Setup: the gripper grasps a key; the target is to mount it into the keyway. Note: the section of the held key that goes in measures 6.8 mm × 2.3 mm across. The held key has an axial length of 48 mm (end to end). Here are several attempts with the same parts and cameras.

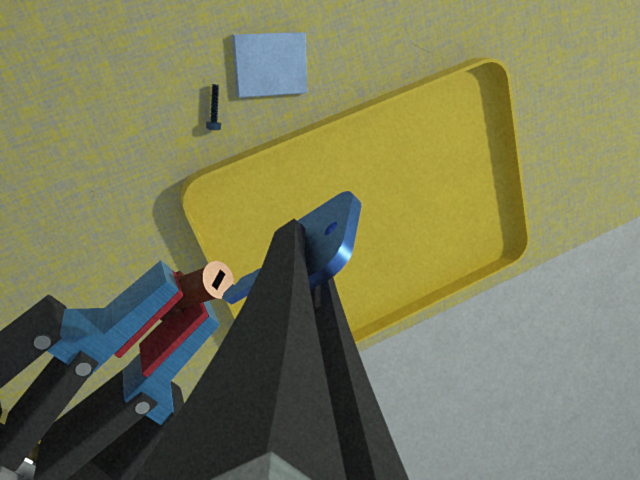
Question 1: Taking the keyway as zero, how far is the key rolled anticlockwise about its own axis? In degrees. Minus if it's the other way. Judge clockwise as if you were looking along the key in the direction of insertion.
0
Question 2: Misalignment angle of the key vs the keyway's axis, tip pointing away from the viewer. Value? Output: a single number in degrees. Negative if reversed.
-4
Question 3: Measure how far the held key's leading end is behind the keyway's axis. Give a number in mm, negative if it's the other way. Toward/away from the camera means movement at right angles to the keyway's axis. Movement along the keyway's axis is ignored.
-17.8
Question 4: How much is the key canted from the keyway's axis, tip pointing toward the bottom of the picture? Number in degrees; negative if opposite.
9
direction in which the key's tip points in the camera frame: [-0.71, 0.42, 0.56]

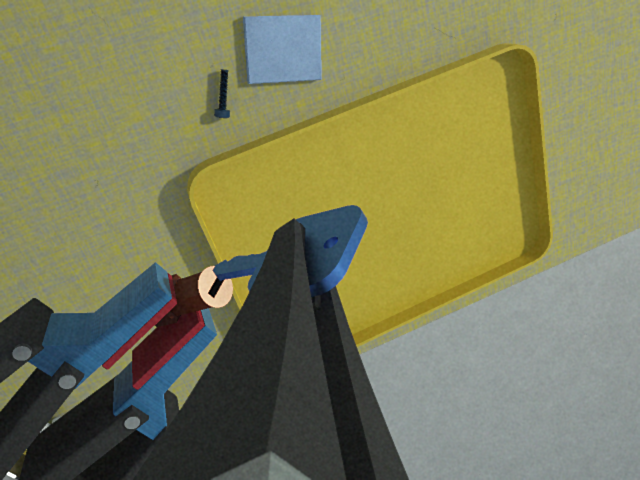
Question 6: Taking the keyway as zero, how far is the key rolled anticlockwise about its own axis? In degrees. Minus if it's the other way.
-4
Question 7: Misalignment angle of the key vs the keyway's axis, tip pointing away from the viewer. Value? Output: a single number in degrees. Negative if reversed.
-3
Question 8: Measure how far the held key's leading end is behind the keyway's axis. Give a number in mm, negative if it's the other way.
-6.2
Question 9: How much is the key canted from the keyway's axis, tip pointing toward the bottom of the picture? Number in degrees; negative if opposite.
-4
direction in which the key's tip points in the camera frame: [-0.78, 0.16, 0.61]

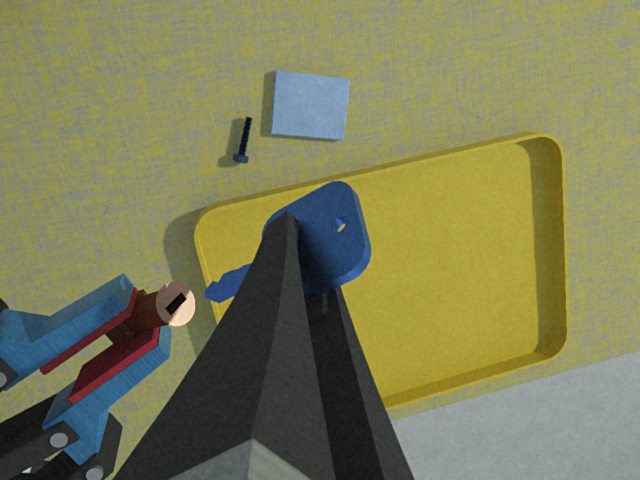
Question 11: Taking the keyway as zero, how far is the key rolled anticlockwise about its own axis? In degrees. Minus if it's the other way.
31
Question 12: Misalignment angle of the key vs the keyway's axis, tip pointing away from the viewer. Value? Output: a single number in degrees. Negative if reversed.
-19
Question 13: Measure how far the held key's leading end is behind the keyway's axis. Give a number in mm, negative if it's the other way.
-0.1
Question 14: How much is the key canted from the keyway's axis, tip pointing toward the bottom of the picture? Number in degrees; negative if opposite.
10
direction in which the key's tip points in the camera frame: [-0.84, 0.42, 0.36]

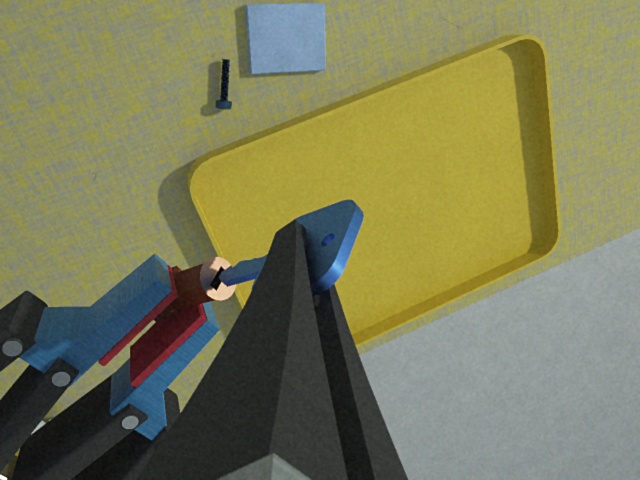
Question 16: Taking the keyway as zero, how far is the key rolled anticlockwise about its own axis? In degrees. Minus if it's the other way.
0
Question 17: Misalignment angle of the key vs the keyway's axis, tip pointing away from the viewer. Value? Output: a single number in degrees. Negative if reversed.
0
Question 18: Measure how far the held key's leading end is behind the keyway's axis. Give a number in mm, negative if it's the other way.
0.0
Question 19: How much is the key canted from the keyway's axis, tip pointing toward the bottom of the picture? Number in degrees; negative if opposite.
0
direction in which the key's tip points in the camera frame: [-0.73, 0.23, 0.65]

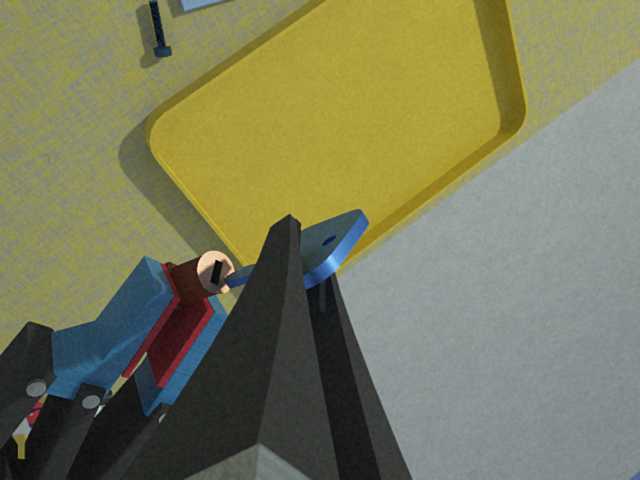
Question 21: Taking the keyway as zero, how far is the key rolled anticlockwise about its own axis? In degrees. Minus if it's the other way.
-30
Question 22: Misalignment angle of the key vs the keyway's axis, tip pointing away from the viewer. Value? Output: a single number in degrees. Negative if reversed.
1
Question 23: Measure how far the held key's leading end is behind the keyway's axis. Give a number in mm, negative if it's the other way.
1.6
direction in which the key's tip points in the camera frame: [-0.70, 0.24, 0.67]

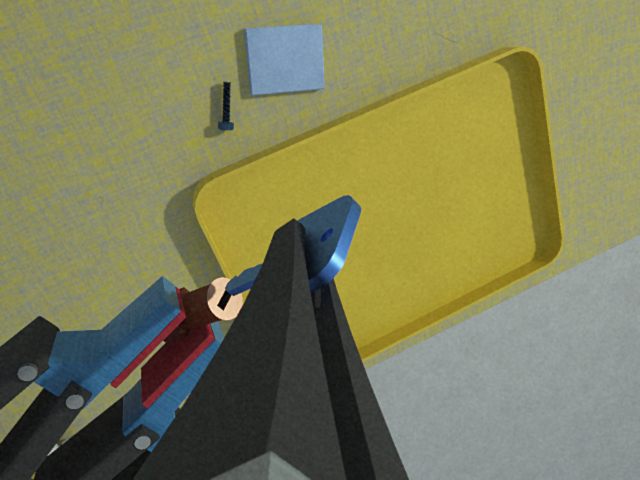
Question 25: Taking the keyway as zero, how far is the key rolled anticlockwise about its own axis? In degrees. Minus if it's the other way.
0
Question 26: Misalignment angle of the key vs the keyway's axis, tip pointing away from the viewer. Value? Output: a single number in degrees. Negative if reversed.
0
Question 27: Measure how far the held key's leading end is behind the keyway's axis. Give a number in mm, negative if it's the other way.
-2.1
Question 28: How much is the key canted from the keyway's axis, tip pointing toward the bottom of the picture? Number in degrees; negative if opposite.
4
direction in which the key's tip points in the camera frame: [-0.68, 0.33, 0.65]

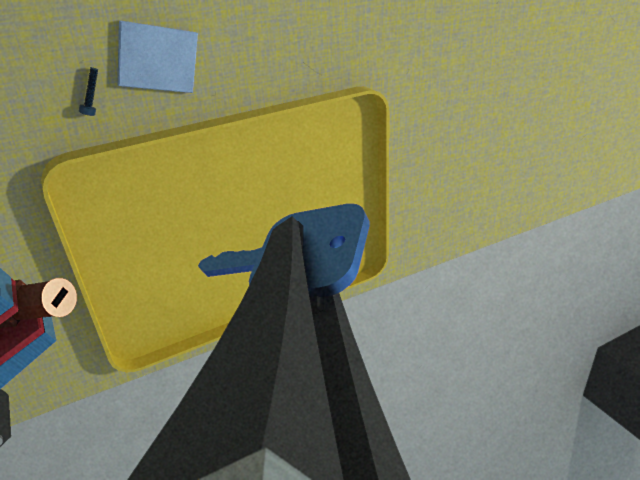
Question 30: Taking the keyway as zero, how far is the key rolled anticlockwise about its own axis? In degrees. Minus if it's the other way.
0
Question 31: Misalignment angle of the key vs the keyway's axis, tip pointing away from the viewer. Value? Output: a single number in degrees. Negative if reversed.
0
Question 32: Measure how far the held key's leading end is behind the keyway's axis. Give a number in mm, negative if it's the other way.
-2.2
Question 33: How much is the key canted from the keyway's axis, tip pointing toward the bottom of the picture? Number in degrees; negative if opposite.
0
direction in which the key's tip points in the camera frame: [-0.88, 0.13, 0.45]

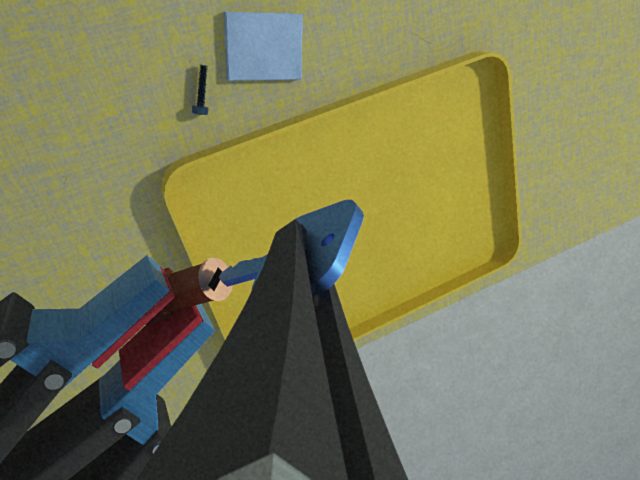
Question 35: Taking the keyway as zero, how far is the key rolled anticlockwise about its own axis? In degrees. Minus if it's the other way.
0
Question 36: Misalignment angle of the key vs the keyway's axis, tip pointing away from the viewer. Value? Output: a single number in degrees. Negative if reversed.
5
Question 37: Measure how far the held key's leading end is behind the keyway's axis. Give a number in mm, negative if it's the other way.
0.0
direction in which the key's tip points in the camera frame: [-0.73, 0.23, 0.65]
